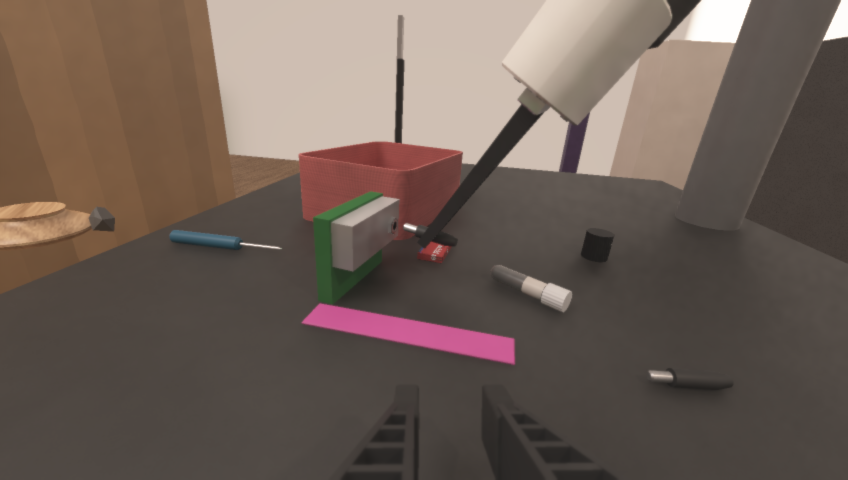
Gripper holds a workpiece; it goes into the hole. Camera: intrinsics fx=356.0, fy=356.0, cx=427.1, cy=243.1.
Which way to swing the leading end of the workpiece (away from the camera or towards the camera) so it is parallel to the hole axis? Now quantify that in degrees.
Towards, 4.0°
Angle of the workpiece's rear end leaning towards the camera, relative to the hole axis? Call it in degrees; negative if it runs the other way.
4.0
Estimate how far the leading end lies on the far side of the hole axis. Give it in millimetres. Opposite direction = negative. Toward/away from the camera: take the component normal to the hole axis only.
-0.3
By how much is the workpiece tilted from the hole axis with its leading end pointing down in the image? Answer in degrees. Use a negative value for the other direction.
-6.2
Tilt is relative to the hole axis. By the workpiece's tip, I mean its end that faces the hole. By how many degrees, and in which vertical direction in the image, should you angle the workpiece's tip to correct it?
6.2° down
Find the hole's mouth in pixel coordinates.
(394, 225)
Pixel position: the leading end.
(404, 226)
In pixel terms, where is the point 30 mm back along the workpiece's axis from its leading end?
(442, 238)
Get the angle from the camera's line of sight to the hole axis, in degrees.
67.9°
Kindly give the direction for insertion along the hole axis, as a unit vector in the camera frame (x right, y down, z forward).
[-0.94, -0.18, 0.28]
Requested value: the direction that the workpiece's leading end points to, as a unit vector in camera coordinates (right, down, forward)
[-0.89, -0.29, 0.34]
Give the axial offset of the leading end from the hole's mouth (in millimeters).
7.5 mm
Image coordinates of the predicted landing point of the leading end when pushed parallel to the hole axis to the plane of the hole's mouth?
(394, 224)
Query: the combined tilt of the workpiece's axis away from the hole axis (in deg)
7.4°
